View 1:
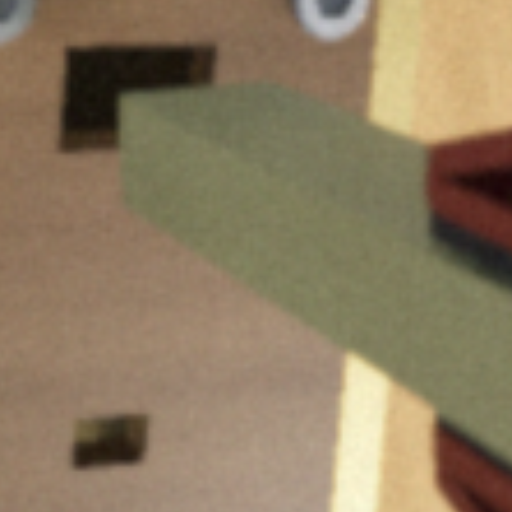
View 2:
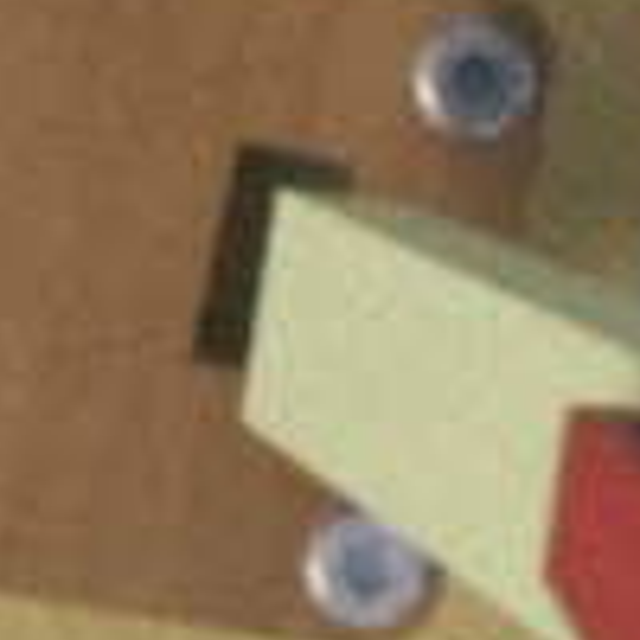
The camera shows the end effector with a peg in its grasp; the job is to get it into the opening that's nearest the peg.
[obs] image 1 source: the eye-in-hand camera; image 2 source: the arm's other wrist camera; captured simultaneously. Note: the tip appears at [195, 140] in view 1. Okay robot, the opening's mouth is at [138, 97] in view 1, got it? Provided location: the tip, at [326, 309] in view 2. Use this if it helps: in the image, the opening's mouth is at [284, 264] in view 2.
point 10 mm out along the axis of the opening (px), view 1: [181, 136]
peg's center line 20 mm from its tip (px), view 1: [304, 196]
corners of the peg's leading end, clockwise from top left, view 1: [123, 100], [262, 86], [264, 178], [125, 195]
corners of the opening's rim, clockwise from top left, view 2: [238, 140], [379, 169], [330, 388], [187, 361]
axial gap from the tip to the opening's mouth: 11.1 mm
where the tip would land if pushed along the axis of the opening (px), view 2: [282, 277]
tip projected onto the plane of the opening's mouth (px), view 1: [146, 96]

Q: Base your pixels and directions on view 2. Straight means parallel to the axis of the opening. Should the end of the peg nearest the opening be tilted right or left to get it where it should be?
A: right

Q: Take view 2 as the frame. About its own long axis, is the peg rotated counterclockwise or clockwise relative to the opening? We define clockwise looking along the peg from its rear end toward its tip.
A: counterclockwise

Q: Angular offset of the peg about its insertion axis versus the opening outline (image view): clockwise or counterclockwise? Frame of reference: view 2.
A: counterclockwise

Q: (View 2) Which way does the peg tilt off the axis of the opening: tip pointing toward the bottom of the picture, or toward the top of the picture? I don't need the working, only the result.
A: up

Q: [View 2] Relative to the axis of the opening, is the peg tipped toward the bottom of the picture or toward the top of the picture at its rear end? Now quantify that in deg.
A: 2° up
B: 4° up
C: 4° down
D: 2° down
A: D

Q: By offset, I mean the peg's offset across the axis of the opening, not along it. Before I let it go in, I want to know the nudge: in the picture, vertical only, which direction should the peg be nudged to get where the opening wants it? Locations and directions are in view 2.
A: Up

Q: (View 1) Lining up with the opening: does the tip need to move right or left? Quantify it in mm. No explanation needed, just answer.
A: 0.7 mm left

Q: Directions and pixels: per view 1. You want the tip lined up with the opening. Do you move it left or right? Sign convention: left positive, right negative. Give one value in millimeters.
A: 0.7

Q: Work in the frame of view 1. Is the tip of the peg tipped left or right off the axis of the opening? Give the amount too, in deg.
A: 1° left
